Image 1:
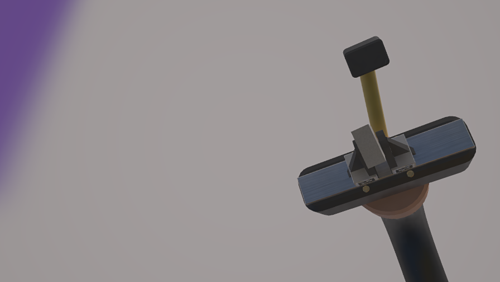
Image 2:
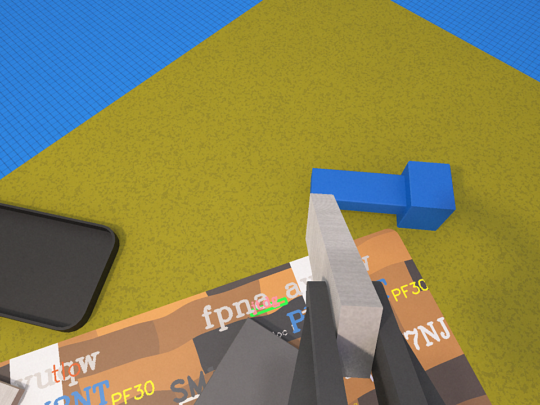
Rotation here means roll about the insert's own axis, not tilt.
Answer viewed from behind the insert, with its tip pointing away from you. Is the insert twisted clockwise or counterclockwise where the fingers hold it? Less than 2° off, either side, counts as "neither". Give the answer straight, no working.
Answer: Clockwise

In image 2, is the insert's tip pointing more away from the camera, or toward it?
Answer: Away

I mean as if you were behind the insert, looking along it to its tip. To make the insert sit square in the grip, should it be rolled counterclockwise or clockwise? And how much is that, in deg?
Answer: Counterclockwise, 4°

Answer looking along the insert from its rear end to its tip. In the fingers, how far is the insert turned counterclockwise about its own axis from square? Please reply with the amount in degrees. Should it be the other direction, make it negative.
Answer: -4

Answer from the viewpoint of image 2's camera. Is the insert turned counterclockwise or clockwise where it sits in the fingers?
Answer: Clockwise
